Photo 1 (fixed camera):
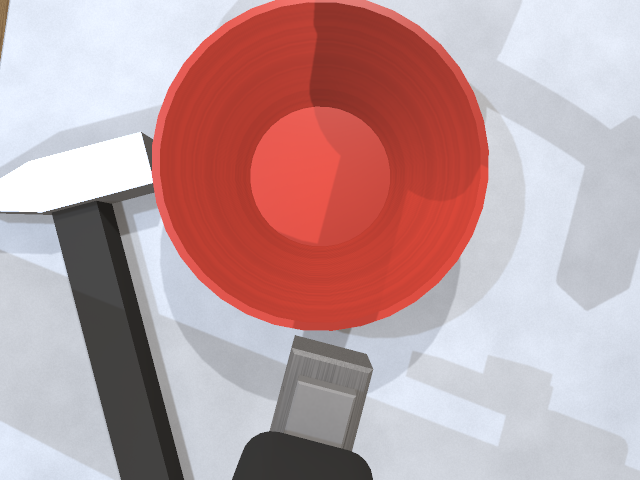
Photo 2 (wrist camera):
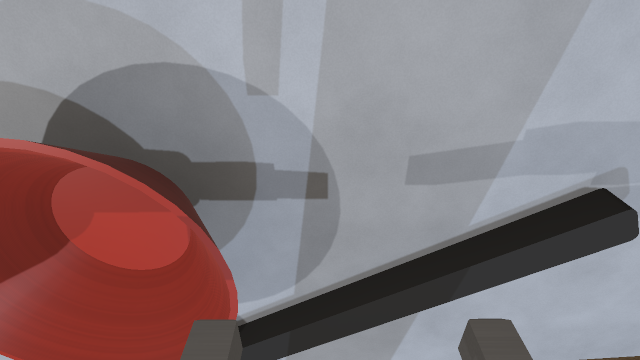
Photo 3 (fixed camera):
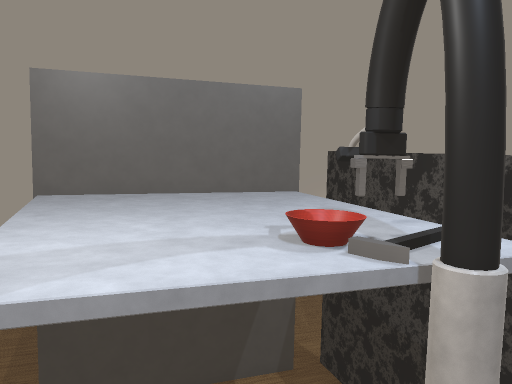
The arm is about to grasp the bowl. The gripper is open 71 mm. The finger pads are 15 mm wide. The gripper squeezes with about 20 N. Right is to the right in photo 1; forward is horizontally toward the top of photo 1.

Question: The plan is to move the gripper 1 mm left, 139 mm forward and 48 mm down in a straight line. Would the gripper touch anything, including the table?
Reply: Yes.
